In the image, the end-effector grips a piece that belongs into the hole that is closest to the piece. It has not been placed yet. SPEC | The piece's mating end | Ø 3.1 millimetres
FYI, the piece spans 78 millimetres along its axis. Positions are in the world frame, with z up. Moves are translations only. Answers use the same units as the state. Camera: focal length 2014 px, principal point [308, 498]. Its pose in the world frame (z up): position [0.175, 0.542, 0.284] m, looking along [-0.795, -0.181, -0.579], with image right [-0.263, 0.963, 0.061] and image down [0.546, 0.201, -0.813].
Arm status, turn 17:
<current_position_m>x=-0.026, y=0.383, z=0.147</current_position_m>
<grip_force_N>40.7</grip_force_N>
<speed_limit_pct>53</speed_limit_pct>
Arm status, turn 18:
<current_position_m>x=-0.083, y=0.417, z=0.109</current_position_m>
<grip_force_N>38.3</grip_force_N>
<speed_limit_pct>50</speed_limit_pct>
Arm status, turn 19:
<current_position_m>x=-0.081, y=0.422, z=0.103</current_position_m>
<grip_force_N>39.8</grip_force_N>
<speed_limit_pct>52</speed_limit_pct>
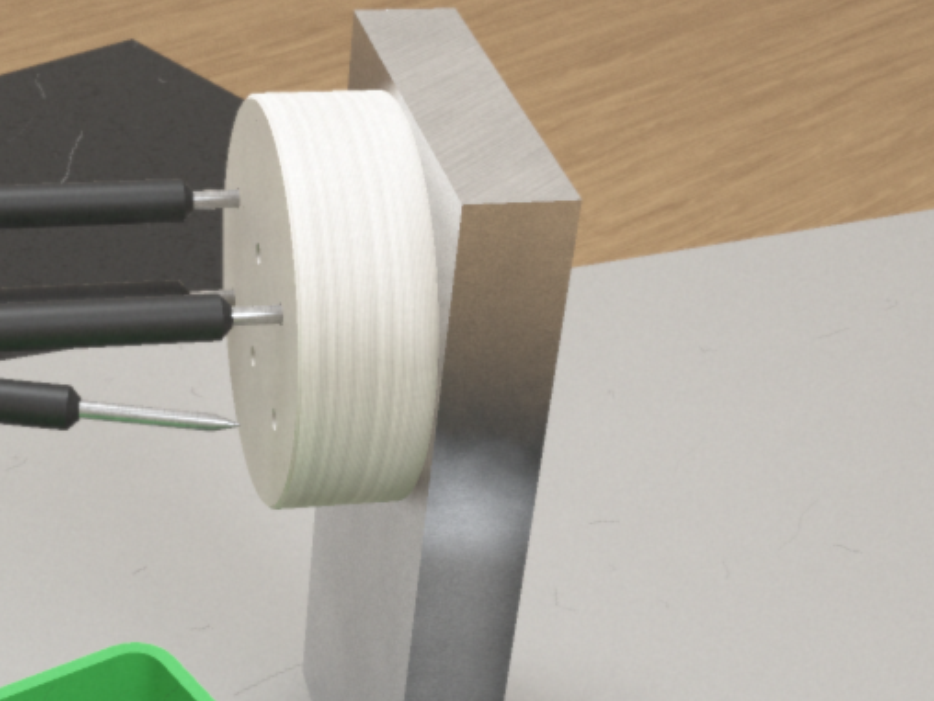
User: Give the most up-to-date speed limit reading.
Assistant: 52%
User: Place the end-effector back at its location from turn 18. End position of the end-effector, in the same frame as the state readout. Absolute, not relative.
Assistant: x=-0.083, y=0.417, z=0.109
